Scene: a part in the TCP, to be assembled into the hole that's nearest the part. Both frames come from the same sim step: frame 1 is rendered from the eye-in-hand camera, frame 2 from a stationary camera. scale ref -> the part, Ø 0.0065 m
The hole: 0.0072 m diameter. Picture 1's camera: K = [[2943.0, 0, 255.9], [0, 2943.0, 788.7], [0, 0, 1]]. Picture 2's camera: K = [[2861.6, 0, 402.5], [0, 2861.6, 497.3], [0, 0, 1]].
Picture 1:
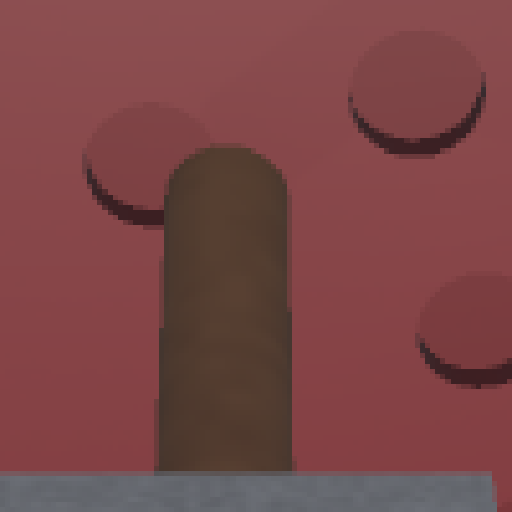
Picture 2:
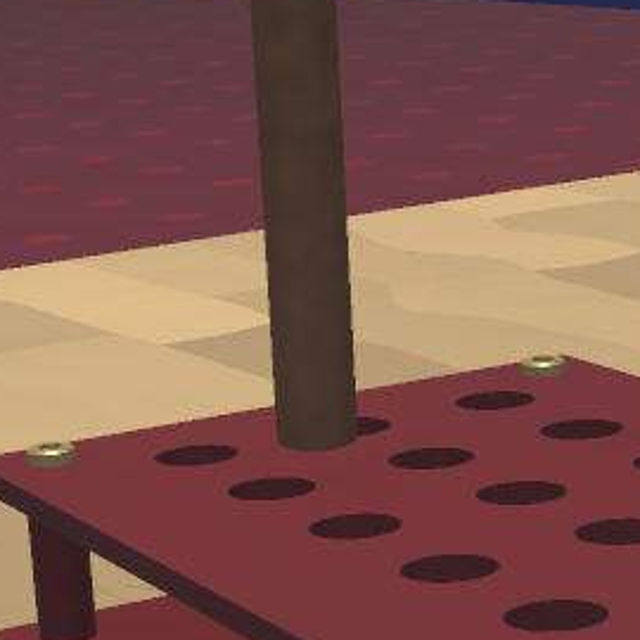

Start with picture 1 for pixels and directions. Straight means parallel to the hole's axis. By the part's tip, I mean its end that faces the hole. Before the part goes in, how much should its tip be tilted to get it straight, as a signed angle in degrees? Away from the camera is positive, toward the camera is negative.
+7°
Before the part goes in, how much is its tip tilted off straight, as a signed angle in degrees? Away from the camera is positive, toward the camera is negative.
-7°
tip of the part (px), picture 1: (226, 198)
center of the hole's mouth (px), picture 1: (151, 166)
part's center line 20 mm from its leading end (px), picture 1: (224, 433)
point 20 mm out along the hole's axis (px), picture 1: (143, 348)
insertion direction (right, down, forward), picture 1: [-0.01, -0.61, 0.79]
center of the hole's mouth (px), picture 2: (271, 488)
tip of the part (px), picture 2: (317, 437)
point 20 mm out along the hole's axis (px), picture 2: (253, 243)
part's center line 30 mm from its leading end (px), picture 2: (296, 69)
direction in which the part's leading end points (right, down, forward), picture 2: [0.04, 0.93, 0.37]
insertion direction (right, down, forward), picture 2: [0.06, 0.96, 0.25]
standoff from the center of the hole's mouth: 3.8 mm
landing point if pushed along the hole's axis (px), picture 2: (320, 483)
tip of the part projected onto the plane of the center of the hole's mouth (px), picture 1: (226, 166)
